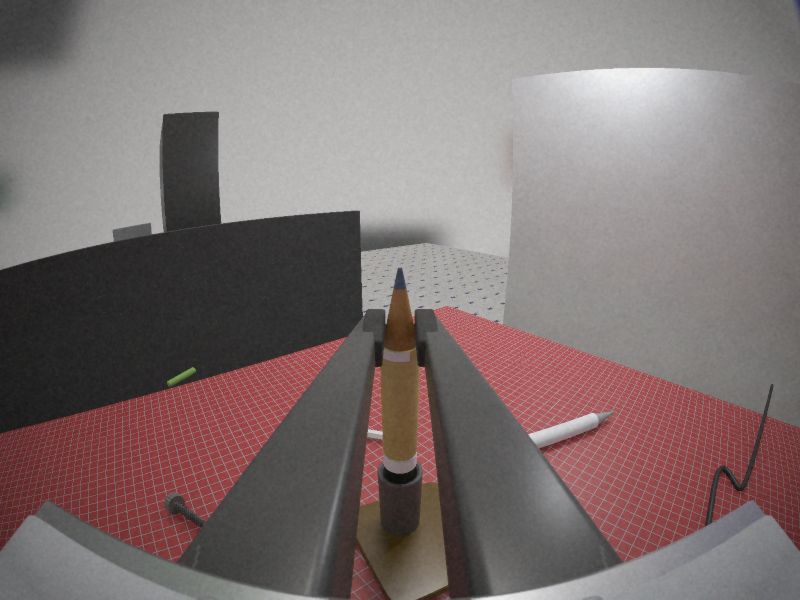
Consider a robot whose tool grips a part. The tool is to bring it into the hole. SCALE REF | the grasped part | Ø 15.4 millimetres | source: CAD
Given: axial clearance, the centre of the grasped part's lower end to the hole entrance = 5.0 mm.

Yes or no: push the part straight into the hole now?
Yes. It's lined up and straight, so slide it straight in.
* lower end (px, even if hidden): [400, 463]
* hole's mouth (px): [400, 470]
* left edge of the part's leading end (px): [385, 463]
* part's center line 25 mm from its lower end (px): [400, 423]
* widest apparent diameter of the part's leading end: 28 px
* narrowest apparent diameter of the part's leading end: 20 px
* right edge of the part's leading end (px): [414, 463]
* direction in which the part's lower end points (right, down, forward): [0.00, 0.95, 0.31]
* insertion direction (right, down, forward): [0.00, 0.95, 0.31]
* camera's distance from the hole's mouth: 17.0 cm
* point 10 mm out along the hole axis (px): [400, 455]
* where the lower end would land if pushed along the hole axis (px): [400, 470]
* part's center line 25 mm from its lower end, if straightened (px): [400, 423]
